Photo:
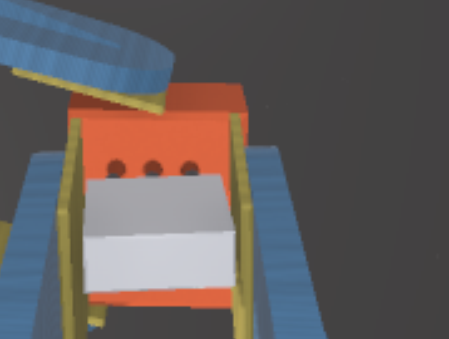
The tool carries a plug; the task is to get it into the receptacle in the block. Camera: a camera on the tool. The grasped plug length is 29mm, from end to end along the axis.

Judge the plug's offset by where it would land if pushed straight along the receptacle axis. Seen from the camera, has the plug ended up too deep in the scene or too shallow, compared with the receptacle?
Too shallow
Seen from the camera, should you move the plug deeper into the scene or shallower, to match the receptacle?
Deeper
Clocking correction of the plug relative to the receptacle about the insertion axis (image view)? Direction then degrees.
CW 3 deg
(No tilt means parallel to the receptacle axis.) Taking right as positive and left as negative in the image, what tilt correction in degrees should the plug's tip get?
2°
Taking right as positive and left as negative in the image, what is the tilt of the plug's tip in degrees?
-2°
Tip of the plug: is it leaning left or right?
Left.
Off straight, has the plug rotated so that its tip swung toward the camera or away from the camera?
Away from the camera
